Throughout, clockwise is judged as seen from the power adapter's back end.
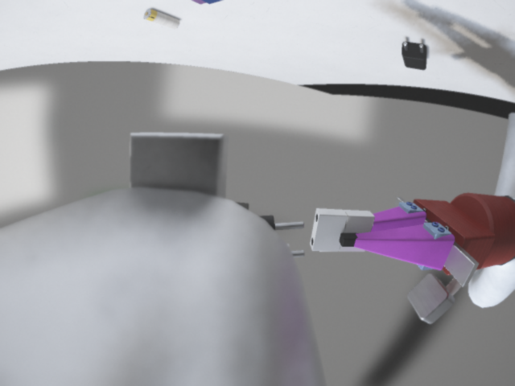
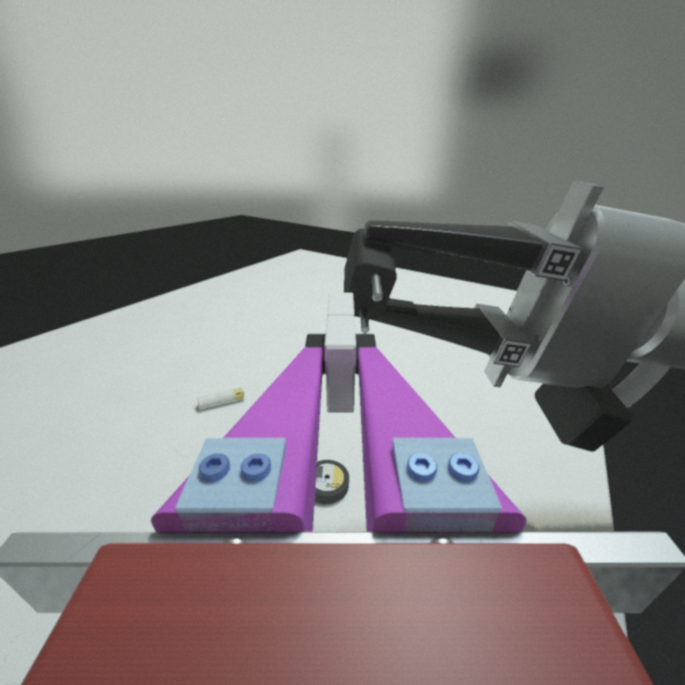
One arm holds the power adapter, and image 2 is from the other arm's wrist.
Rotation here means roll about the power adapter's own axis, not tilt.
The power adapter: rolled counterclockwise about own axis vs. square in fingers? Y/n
yes
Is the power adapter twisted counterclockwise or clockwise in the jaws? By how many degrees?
5 deg counterclockwise
